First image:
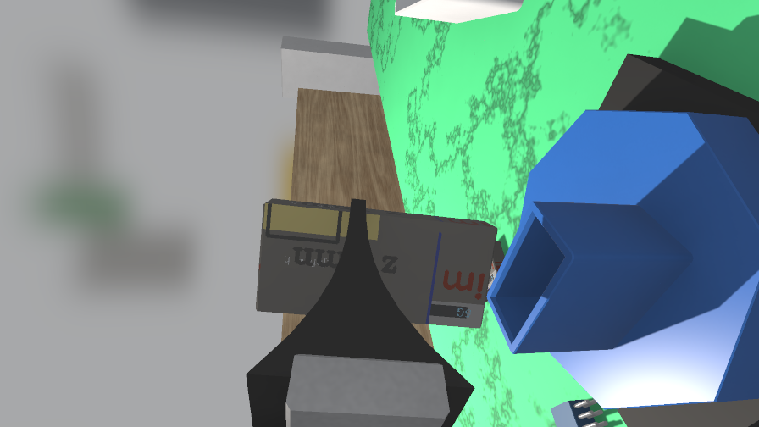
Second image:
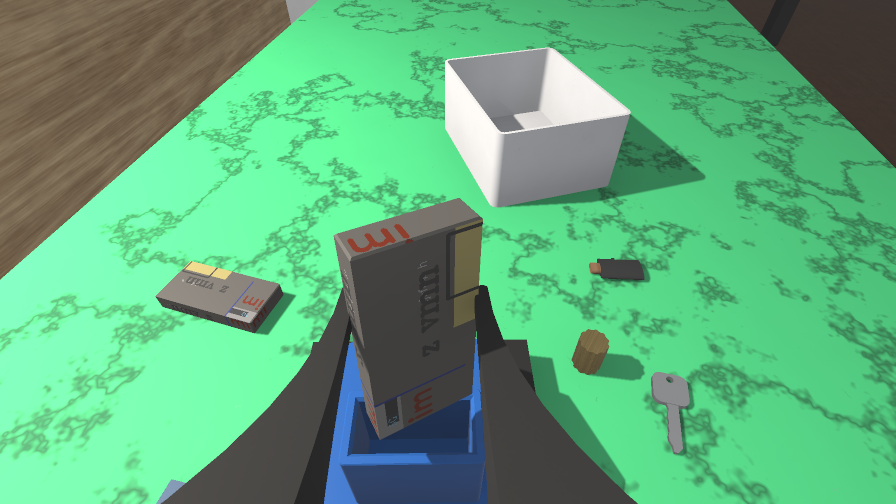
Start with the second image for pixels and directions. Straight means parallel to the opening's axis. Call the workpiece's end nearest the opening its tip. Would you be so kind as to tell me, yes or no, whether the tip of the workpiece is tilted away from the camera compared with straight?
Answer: No
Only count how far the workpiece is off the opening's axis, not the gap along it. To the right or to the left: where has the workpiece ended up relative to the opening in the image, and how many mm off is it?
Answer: To the right, 3 mm
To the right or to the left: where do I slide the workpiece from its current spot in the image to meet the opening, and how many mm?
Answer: To the left, 3 mm
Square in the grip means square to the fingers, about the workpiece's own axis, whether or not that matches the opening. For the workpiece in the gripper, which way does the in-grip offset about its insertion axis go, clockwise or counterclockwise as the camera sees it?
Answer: counterclockwise
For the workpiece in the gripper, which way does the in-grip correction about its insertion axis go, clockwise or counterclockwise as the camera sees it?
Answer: clockwise
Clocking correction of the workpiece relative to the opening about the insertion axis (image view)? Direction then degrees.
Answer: CW 29 deg
